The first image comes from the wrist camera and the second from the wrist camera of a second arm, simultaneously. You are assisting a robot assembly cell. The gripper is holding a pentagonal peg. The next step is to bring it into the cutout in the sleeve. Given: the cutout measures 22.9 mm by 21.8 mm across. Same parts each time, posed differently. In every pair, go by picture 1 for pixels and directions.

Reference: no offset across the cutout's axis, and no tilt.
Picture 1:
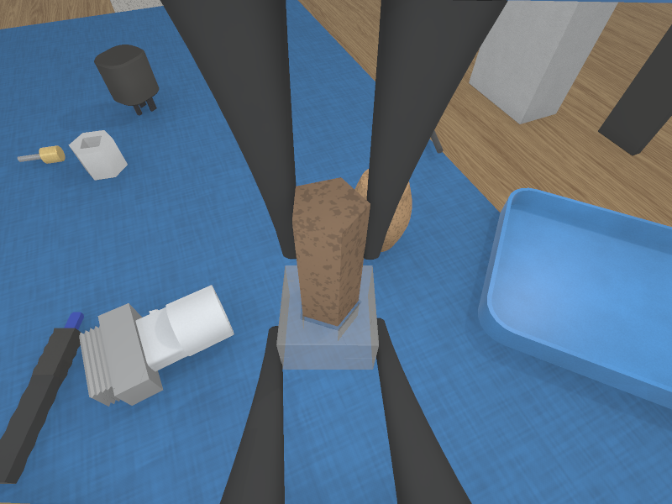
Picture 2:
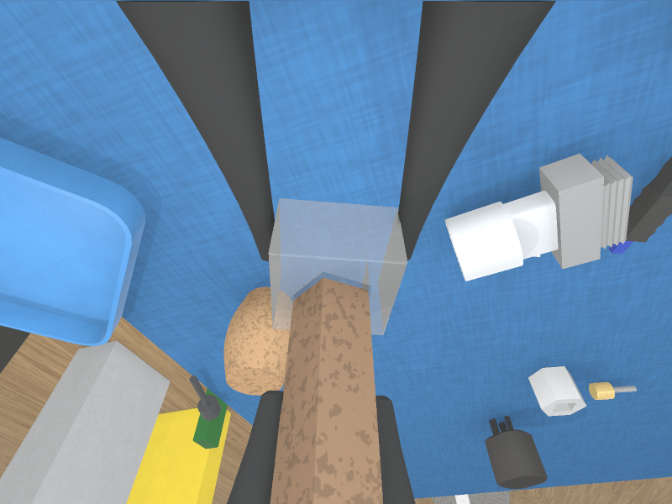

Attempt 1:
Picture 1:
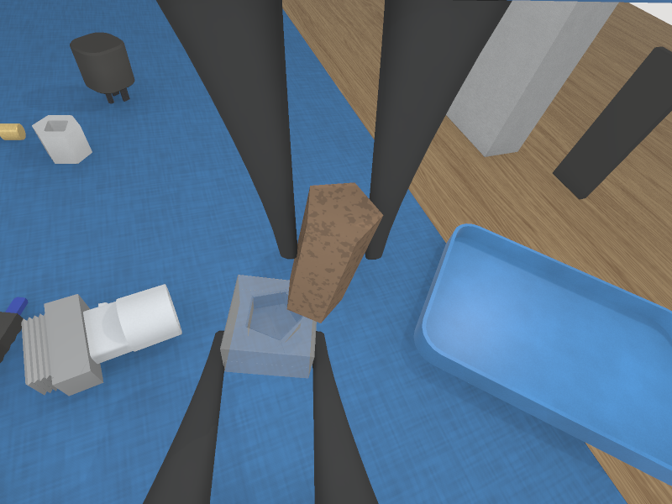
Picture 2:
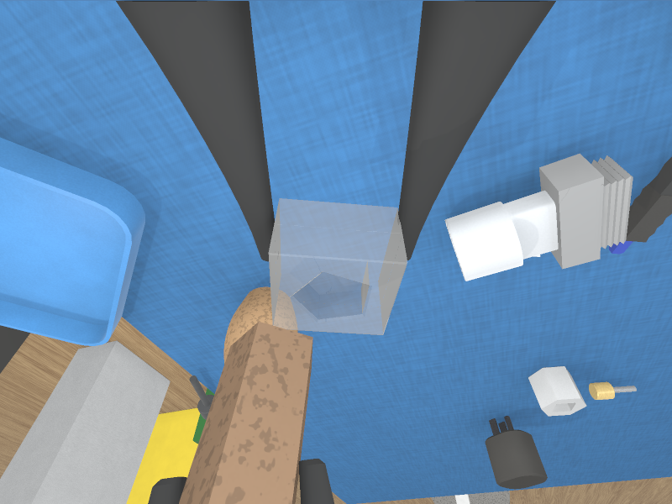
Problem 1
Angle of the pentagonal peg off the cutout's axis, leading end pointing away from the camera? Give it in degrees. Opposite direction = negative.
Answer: 4
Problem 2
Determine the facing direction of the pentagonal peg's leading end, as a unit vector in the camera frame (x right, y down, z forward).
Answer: [-0.21, 0.56, 0.80]
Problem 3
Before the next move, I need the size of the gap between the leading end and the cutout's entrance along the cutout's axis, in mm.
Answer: 17.9 mm

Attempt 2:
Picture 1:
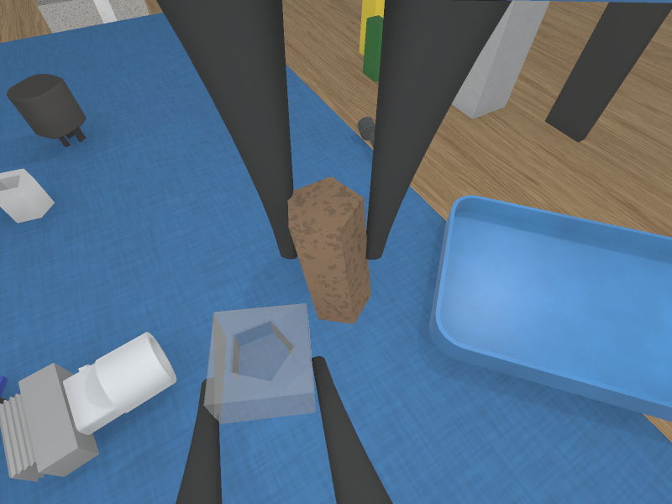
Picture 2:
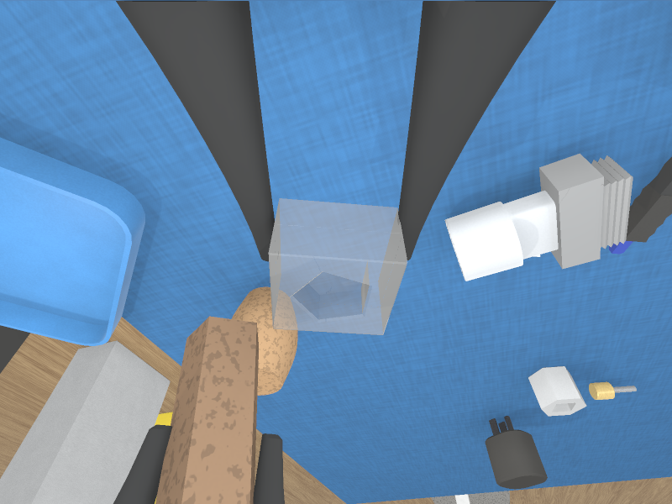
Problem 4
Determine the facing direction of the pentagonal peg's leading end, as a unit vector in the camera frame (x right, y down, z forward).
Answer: [0.11, 0.62, 0.78]
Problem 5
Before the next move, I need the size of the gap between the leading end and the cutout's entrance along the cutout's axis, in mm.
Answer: 5.8 mm
